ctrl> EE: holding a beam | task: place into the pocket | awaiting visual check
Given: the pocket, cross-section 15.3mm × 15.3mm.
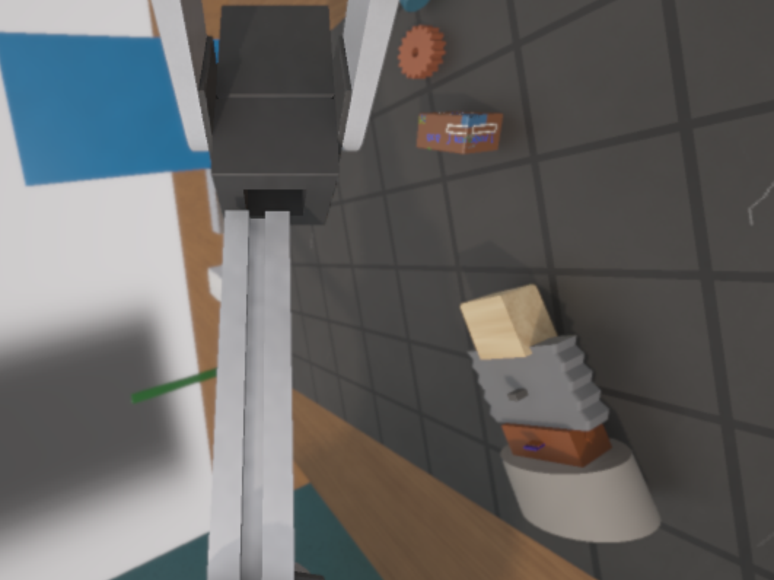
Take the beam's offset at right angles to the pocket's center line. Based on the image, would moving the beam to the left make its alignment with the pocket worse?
Yes
